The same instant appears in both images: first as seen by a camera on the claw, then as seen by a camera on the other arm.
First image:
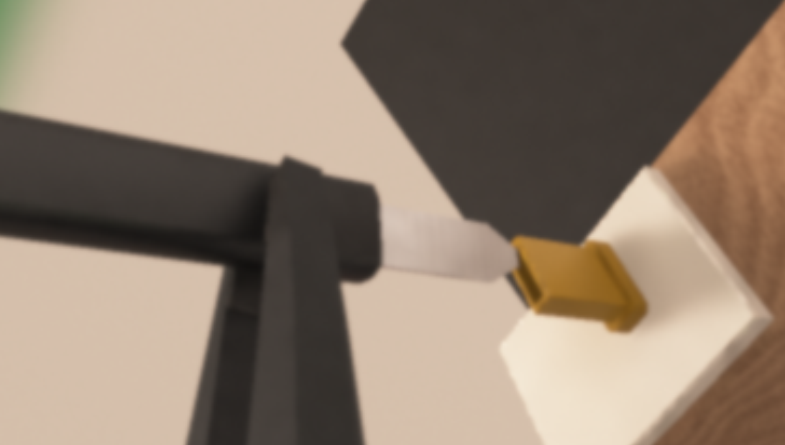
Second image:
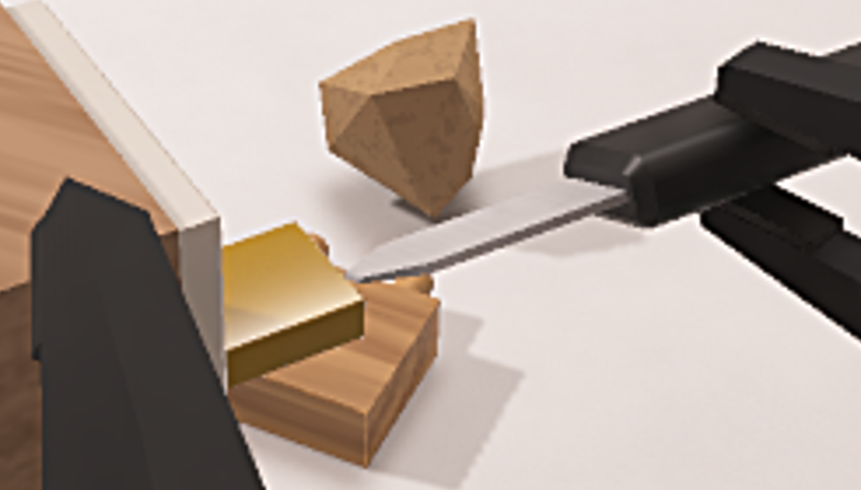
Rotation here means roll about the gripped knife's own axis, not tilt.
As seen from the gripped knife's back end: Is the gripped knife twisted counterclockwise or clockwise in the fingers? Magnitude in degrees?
clockwise, 26°

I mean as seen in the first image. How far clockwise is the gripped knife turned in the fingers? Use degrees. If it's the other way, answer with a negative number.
26

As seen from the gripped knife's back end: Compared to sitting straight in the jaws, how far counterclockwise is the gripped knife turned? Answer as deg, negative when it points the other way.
-26
